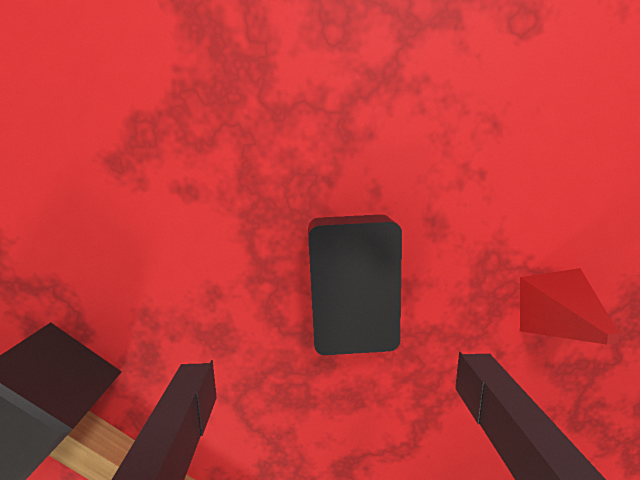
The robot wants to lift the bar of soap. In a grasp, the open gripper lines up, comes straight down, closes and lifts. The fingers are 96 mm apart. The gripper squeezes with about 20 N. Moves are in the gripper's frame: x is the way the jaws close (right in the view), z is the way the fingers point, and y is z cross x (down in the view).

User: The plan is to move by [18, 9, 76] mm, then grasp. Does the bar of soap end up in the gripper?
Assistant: Yes
